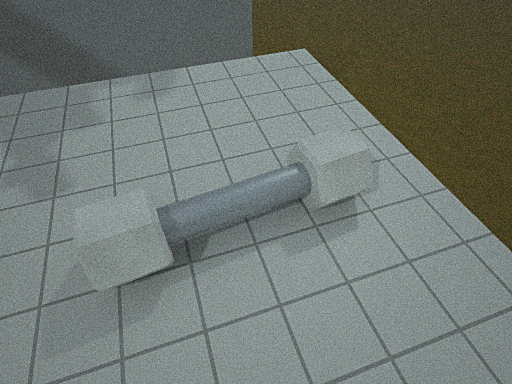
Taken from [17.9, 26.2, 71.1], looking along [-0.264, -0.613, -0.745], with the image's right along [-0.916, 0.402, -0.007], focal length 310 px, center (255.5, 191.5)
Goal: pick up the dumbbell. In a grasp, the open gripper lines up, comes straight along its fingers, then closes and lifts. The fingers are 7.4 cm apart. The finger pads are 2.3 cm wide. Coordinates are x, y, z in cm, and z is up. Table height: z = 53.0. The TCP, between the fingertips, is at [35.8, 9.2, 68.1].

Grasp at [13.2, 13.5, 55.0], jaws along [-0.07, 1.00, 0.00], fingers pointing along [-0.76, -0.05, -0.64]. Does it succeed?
Yes
